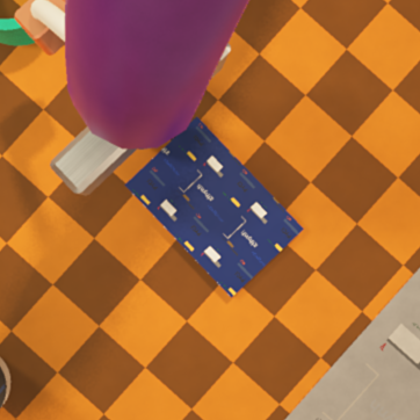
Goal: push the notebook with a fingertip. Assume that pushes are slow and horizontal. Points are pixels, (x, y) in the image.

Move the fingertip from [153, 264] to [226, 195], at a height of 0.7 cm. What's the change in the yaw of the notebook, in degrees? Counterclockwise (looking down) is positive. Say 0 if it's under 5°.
0
